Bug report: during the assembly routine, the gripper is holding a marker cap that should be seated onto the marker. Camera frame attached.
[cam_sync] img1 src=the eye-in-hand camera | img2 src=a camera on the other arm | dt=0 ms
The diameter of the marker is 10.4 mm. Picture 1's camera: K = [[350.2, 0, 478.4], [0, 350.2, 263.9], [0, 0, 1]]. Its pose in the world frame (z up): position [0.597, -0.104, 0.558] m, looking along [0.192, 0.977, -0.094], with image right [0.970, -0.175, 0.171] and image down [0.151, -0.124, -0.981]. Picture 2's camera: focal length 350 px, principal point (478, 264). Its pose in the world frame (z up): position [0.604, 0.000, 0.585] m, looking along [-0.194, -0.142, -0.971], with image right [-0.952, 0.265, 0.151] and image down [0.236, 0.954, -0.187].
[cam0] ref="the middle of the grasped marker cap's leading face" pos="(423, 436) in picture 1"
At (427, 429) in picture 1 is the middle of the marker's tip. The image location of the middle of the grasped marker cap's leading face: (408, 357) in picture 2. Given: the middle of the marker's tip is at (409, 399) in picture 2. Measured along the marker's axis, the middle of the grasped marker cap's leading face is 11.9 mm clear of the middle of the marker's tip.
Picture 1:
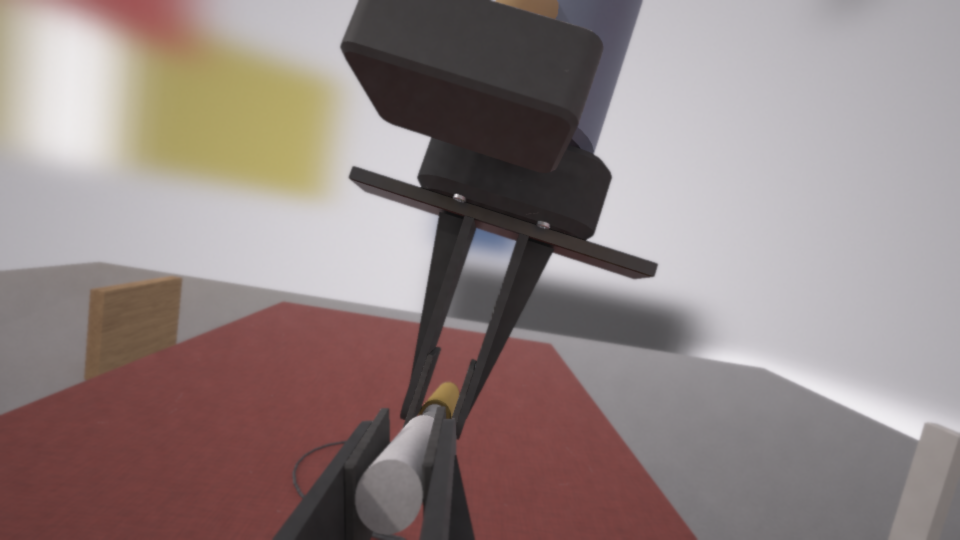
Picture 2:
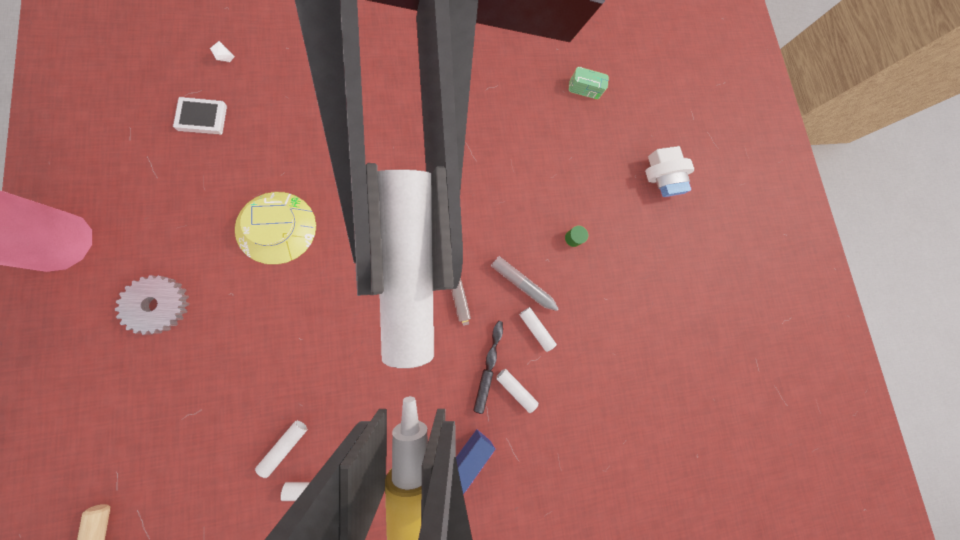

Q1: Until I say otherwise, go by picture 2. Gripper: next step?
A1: It's lined up and straight, so push it straight on.
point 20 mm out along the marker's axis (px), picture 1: (419, 444)
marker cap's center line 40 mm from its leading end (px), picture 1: (397, 482)
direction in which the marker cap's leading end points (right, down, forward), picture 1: [-0.01, 0.23, 0.97]
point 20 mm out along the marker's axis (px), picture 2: (407, 327)
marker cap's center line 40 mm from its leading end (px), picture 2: (404, 204)
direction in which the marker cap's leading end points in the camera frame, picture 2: [0.00, 0.99, 0.14]
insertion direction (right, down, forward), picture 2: [0.00, 0.99, 0.14]
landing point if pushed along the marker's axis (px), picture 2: (409, 400)
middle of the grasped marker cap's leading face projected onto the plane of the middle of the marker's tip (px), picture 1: (427, 428)
